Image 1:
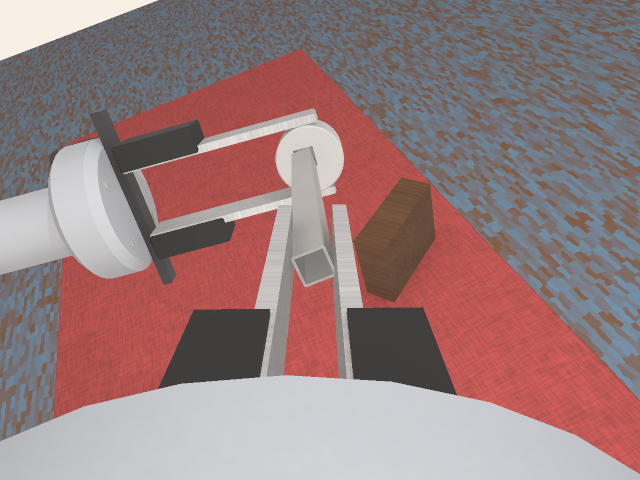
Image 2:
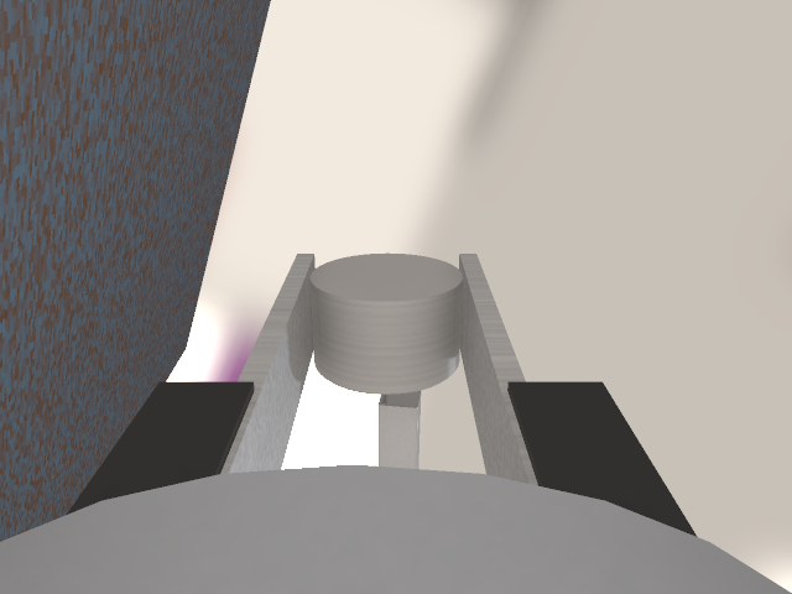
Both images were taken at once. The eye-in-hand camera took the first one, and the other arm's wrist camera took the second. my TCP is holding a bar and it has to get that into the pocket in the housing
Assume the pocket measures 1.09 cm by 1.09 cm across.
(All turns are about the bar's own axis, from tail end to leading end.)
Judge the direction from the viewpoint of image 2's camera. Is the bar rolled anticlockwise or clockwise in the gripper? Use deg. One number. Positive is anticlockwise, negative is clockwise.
-22

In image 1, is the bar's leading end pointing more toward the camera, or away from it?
Away

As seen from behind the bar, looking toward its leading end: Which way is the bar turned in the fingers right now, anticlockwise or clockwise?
Anticlockwise
